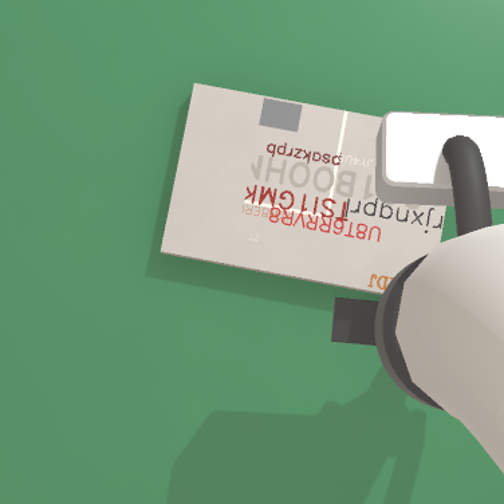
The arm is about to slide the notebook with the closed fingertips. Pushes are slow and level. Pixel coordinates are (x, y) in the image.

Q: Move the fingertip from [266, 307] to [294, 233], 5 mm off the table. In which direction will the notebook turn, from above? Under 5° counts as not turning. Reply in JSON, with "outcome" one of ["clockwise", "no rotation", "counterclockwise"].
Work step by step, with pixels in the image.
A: In the image, it goes mostly up.
The center of mass is at [309, 192].
The push's line passes through the center of mass.
Pushing up, through the center of mass, slides it with almost no turn.
Answer: {"outcome": "no rotation"}
